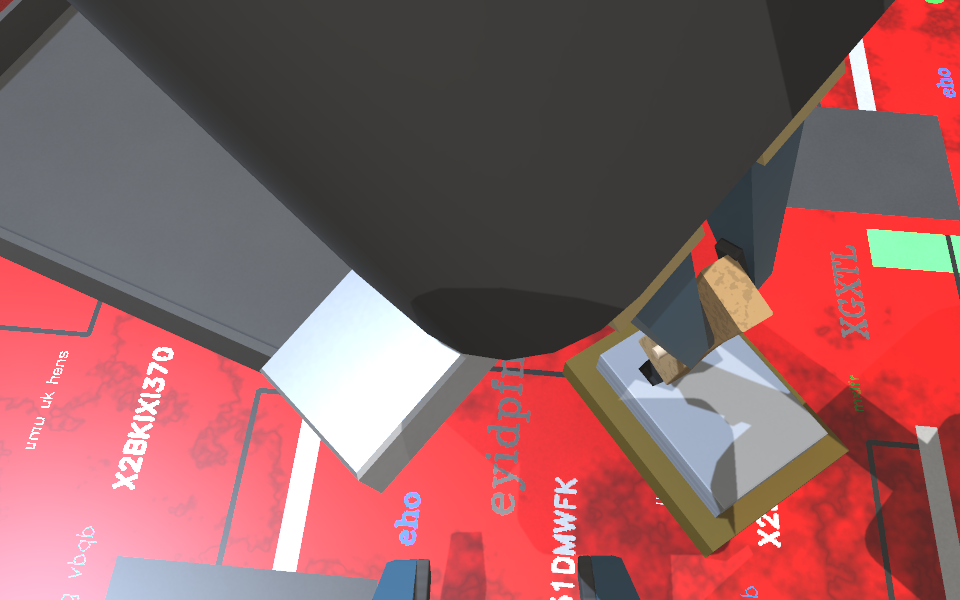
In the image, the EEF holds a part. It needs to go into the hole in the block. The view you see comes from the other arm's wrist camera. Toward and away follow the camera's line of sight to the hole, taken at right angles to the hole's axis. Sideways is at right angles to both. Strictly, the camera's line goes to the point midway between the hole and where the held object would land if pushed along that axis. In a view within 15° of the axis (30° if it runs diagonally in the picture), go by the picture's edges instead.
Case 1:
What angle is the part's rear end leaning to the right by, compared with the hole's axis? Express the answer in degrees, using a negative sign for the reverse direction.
6

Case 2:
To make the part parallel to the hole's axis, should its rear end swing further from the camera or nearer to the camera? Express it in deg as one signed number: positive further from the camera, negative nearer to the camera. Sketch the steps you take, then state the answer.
If it were straight, the part would be seen about 28° from end-on
It's seen about 16° from end-on
Its rear end leans 28 - 16 = 12° nearer to the camera, so its leading end points further from the camera
So: 12

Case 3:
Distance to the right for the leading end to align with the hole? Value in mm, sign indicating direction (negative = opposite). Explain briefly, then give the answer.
Leading end at [658, 360], hole at [652, 373]
Gap along the axis ≈ 6.9 mm
Pushed straight in, it lands at [652, 372]
Its miss has a component of 0.0 px to the right
Scale that way ≈ 4.19 px/mm
Offset = 0.0 / 4.19 = 0.0 mm
So: 0.0

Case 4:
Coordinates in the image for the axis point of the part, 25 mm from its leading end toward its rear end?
[683, 339]

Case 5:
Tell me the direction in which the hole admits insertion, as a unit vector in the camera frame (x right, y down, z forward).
[-0.02, 0.48, 0.87]

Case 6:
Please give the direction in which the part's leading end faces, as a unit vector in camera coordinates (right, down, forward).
[0.00, 0.25, 0.97]
